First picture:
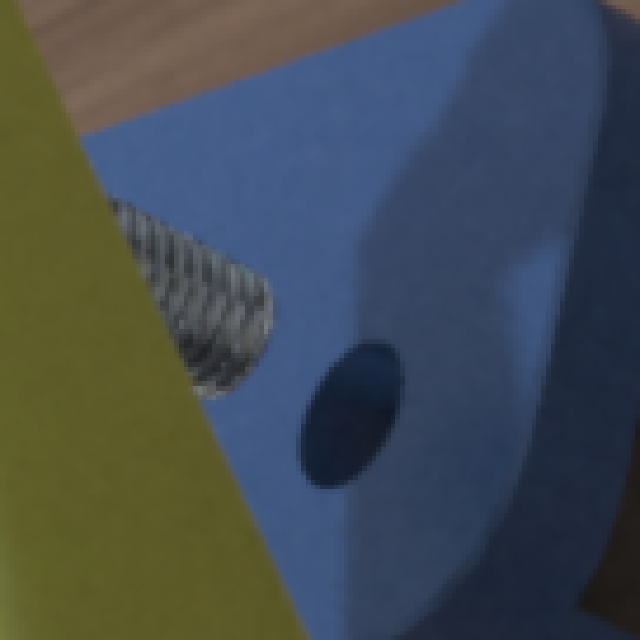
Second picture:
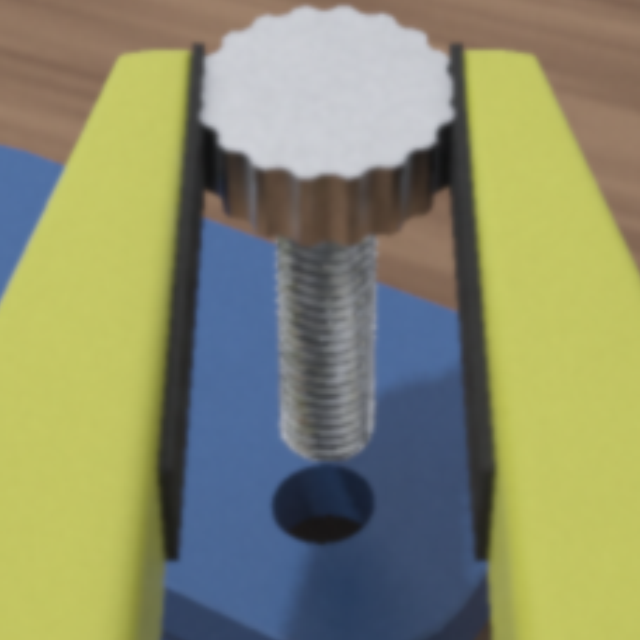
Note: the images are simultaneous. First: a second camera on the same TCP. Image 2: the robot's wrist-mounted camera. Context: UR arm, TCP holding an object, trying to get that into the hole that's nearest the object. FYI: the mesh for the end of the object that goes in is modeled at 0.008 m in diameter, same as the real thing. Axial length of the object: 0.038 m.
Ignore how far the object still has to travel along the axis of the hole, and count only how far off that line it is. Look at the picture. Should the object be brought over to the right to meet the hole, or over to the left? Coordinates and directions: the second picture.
left
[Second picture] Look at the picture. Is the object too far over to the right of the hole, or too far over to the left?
right
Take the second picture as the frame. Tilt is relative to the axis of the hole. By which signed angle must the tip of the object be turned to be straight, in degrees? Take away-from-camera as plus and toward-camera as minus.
-4°
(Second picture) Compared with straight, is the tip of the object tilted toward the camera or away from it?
The tip is tilted 4° away from the camera.
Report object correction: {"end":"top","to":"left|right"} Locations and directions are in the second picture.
{"end":"top","to":"left"}
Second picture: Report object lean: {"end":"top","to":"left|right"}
{"end":"top","to":"right"}
